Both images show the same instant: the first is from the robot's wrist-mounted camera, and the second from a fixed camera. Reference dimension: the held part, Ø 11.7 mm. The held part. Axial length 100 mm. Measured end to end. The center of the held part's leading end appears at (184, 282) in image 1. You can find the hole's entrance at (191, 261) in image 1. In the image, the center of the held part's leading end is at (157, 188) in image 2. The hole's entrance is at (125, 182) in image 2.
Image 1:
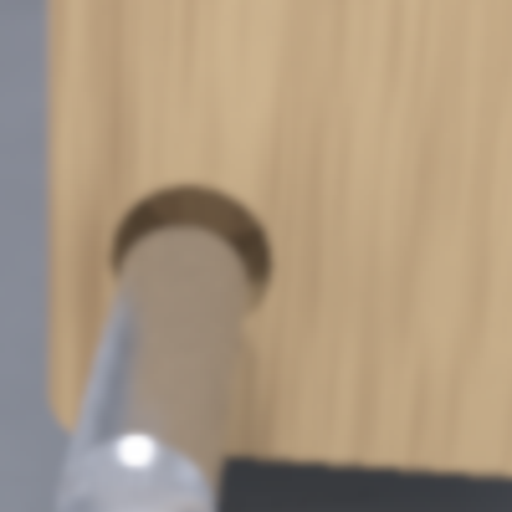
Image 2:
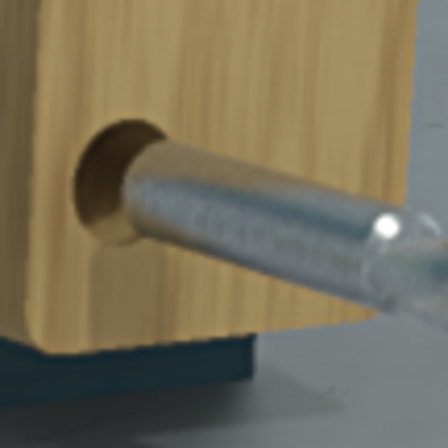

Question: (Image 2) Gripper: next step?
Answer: It's lined up and straight, so push it straight in.
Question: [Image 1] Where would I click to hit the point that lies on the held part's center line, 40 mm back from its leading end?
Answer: (140, 486)
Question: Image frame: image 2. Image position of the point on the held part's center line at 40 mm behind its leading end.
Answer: (380, 255)
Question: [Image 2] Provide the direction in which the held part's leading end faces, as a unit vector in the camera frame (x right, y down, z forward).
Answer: [-0.50, -0.19, 0.84]
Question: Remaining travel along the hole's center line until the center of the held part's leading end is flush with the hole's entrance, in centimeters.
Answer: 0.6 cm
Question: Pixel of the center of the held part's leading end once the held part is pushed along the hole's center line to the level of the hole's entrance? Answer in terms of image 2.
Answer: (124, 178)
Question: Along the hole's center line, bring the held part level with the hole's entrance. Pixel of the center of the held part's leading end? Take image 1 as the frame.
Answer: (190, 256)
